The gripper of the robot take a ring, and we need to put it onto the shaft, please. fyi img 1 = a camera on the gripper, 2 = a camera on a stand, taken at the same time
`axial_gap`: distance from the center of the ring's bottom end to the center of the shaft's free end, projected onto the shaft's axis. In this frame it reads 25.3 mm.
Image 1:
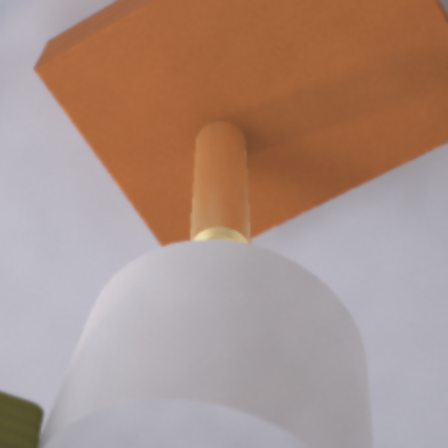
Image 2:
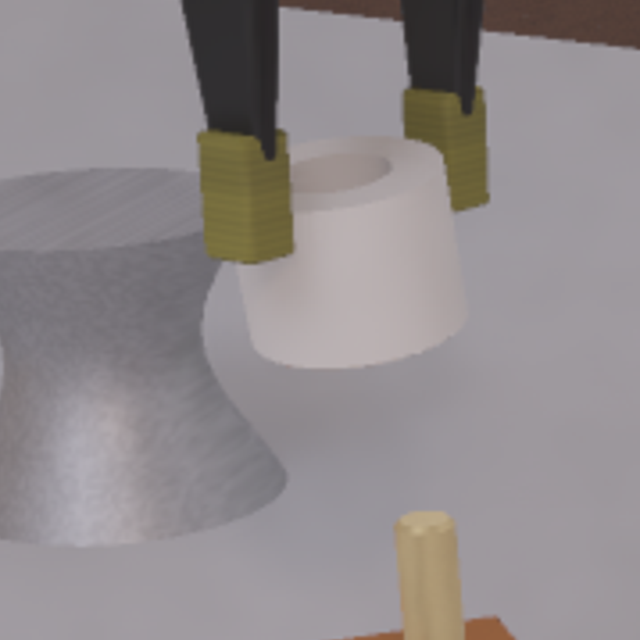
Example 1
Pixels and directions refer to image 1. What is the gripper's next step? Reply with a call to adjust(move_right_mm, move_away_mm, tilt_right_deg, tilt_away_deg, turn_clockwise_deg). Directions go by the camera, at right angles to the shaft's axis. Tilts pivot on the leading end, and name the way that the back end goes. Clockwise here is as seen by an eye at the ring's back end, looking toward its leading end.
adjust(-0.3, 6.4, 6, 3, 0)

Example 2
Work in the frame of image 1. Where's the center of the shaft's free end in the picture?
(220, 257)

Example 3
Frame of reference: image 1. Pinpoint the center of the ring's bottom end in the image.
(223, 361)

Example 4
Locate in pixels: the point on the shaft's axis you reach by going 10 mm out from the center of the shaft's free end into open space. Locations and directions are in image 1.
(219, 310)

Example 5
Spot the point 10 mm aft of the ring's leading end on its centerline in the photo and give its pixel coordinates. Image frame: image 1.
(210, 441)

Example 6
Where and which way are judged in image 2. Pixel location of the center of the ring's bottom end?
(360, 327)

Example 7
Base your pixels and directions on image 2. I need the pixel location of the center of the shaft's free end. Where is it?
(424, 518)

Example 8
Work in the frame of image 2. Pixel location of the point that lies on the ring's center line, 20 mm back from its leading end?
(333, 177)

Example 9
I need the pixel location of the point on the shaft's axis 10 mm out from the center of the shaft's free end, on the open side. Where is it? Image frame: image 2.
(418, 445)

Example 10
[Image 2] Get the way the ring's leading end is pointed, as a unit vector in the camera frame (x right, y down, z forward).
[0.06, 0.86, 0.50]

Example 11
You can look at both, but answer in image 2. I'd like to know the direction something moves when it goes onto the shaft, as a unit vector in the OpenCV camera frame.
[0.00, 0.91, 0.41]

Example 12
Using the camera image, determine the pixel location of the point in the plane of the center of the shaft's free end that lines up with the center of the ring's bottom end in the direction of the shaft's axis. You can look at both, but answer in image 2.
(377, 515)

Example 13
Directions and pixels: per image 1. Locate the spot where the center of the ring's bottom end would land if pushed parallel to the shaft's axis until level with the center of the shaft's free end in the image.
(223, 214)

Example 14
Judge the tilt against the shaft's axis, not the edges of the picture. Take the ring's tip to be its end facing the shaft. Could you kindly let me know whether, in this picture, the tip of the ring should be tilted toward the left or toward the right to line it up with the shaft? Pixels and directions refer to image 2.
The tip should be tilted toward the left.

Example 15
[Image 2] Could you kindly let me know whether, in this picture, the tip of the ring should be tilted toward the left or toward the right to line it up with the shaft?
The tip should be tilted toward the left.
